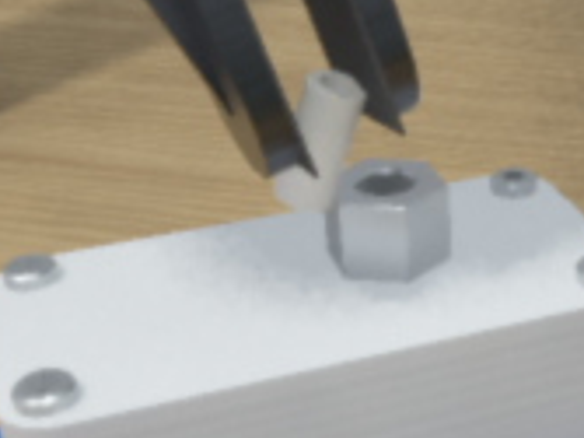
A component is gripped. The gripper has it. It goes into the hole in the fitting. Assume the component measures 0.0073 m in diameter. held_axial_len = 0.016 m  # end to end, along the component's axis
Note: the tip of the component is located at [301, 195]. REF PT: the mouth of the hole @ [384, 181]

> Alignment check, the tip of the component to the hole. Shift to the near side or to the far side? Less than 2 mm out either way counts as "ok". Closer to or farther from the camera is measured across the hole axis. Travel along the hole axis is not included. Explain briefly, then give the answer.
Bottom at [301, 195], hole at [384, 181]
Gap along the axis ≈ 1.4 mm
Pushed straight in, it lands at [302, 206]
Its miss has a component of 19.2 px to the near side
Scale that way ≈ 3.43 px/mm
Offset = 19.2 / 3.43 = 5.6 mm
So: far side
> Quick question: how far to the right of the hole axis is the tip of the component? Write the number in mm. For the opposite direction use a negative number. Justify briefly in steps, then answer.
Bottom at [301, 195], hole at [384, 181]
Gap along the axis ≈ 1.4 mm
Pushed straight in, it lands at [302, 206]
Its miss has a component of 83.4 px left
Scale that way ≈ 8.02 px/mm
Offset = 83.4 / 8.02 = 10.4 mm
So: -10.4
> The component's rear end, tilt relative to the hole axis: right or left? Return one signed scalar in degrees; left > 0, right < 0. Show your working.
Bottom at [301, 195]
10 mm back along its center line: [324, 125]
If it were straight, that would be at [294, 119]
The difference has a component of 29.0 px right
At about 8.52 px/mm, that's 29.0 / 8.52 = 3.4 mm
Its rear end leans asin(3.4 / 10) = 20° that way, so its bottom points left
So: -20
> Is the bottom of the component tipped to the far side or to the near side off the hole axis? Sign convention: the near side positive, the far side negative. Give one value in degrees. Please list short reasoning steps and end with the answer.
If it were straight, the component would be seen about 65° from end-on
It's seen about 61° from end-on
Its rear end leans 65 - 61 = 4° to the near side, so its bottom points to the far side
So: -4
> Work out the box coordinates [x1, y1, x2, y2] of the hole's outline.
[355, 169, 413, 193]
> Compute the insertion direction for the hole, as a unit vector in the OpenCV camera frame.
[0.02, 0.88, 0.47]
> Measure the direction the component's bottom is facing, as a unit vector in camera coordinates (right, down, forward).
[-0.33, 0.82, 0.48]
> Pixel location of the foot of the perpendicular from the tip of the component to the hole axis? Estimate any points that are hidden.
[384, 171]
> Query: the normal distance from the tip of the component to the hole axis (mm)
11.8 mm
